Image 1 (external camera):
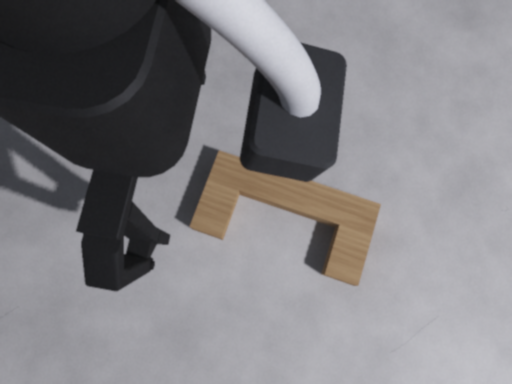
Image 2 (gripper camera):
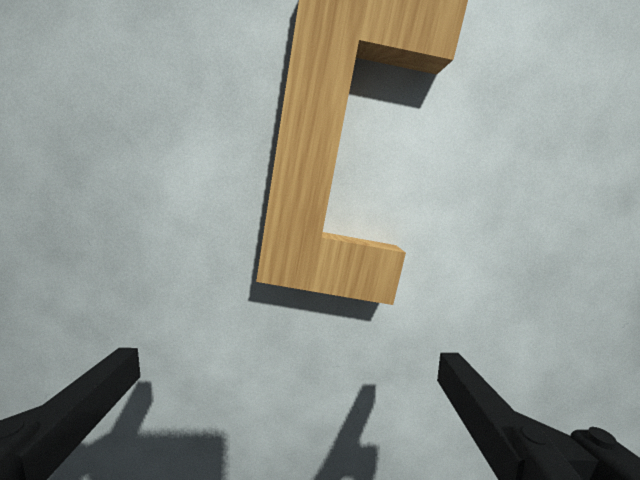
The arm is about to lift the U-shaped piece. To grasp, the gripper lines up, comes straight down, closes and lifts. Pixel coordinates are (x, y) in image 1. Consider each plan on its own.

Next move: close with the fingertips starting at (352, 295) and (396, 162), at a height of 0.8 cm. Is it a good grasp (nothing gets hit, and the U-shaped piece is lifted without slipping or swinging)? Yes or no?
No

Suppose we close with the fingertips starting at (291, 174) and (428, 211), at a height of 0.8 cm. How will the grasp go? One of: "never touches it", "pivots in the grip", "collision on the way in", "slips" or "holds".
collision on the way in

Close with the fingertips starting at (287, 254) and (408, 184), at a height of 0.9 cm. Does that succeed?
Yes.

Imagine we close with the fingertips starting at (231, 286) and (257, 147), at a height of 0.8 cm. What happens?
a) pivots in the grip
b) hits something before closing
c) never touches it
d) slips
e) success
e

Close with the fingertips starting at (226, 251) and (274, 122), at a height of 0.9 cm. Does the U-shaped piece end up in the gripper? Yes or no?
Yes

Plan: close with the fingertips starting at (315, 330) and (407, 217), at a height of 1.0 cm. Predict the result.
It slips out as the fingers close.

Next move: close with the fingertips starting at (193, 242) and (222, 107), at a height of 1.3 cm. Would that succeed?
No

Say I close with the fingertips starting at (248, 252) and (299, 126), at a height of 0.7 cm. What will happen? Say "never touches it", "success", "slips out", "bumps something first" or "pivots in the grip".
success

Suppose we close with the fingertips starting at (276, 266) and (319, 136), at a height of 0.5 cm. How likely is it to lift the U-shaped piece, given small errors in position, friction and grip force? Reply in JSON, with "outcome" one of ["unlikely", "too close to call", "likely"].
{"outcome": "likely"}

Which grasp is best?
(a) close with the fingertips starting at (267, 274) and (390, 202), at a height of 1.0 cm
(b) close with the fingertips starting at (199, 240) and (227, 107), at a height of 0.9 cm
(a)
